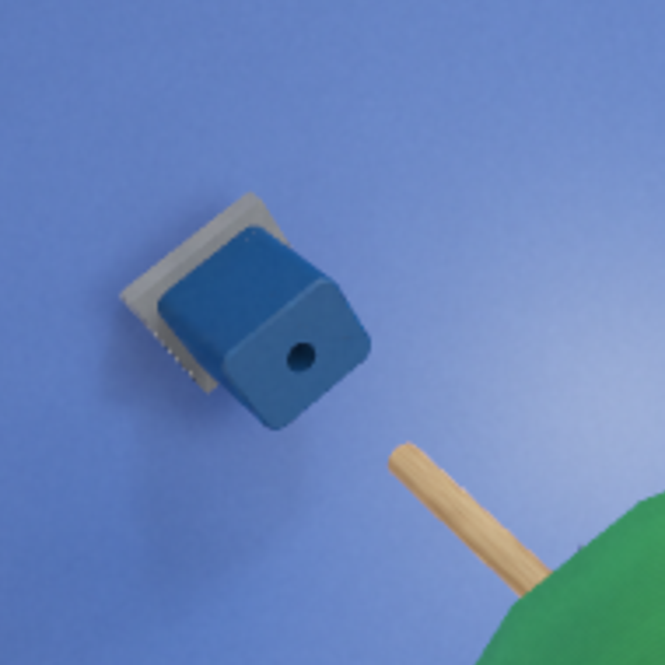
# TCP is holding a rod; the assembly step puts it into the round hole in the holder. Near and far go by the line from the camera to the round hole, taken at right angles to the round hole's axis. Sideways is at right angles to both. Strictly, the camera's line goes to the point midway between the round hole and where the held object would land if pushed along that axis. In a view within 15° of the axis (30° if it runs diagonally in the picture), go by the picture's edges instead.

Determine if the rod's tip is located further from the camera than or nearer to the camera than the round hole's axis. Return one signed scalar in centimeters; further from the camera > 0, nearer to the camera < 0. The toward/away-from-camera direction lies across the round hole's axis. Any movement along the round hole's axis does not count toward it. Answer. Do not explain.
-0.9
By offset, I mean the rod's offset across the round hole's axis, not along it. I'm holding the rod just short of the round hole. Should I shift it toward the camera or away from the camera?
I should shift it away from the camera.
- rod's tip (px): (401, 457)
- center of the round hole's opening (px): (301, 357)
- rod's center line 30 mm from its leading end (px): (511, 561)
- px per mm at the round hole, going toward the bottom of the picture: 5.3
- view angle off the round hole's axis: 39 degrees
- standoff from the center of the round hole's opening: 4.6 cm
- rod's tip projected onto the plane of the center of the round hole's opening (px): (262, 339)
